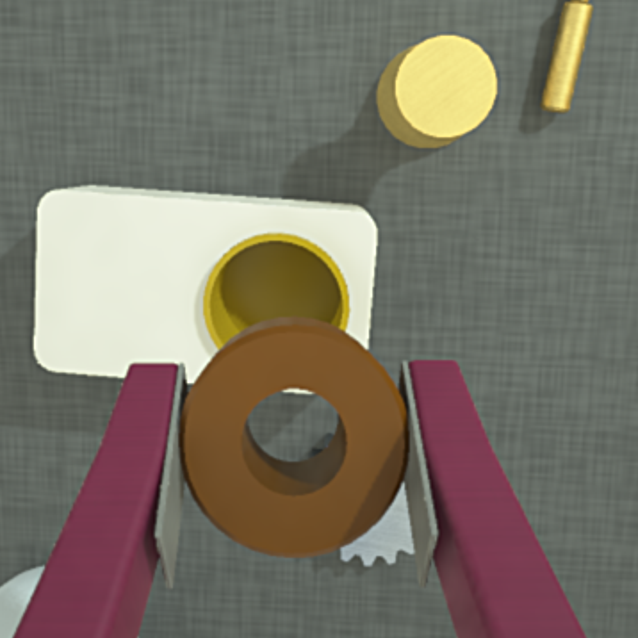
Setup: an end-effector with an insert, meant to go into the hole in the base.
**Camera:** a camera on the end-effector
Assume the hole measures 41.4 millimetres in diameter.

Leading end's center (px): [292, 416]
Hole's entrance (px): [275, 307]
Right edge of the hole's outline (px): [342, 307]
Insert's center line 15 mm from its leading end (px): [293, 435]
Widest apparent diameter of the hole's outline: 133 px
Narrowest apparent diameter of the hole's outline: 130 px
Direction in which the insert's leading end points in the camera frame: [0.01, 0.03, 1.00]
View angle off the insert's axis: 11 degrees

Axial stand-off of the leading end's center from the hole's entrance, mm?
Unclear when looking along the axis: probably 88 to 112 mm. A look from the side would help.
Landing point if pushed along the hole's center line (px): [306, 309]
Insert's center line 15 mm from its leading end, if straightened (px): [288, 449]

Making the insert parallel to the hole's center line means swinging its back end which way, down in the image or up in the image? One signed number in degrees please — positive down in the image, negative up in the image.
9

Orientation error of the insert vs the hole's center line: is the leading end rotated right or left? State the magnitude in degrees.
3 degrees left

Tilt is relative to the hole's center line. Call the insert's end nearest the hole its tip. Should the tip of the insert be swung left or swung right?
It should be swung right.
